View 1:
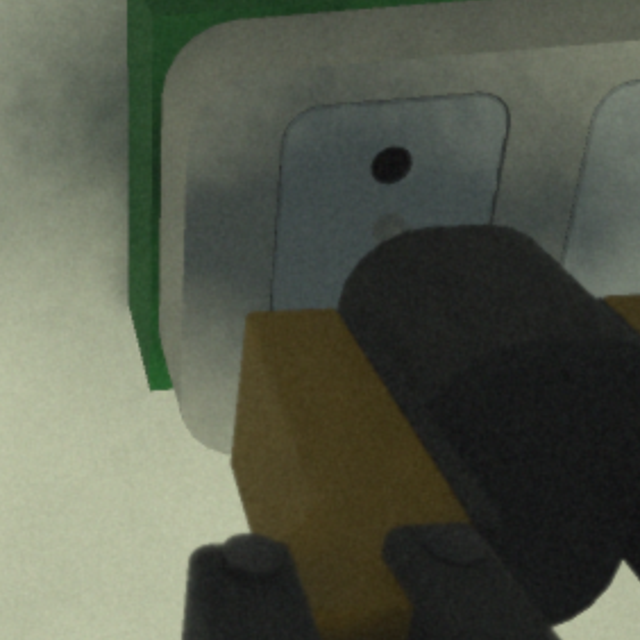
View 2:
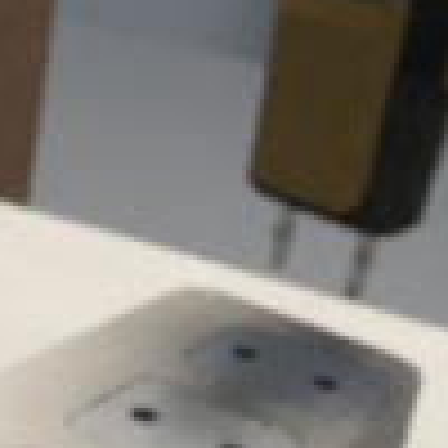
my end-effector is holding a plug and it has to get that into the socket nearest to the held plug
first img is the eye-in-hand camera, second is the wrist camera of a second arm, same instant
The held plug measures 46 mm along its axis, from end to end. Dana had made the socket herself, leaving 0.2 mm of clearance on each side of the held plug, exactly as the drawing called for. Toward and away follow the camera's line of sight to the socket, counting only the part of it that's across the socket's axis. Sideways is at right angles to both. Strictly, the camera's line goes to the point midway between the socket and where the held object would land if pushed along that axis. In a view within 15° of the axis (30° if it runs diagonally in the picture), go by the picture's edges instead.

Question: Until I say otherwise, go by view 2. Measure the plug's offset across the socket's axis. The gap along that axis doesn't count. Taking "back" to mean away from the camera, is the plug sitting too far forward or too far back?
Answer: too far back
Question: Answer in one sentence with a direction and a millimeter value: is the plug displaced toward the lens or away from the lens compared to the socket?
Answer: It is displaced 5.9 mm away from the lens.
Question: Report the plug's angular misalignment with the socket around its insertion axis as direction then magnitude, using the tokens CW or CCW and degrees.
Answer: CW 3
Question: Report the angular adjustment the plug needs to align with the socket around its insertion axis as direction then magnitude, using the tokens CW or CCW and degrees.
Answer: CCW 3
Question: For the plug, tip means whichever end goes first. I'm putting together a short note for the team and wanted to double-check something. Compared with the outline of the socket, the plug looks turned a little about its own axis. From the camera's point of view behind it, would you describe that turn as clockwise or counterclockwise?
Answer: Clockwise
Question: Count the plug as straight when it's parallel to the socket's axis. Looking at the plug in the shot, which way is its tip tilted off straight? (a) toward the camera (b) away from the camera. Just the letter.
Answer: b
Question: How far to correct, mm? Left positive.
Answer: 2.1 mm
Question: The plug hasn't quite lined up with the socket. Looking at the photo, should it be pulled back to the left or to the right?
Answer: It should be pulled back to the left.
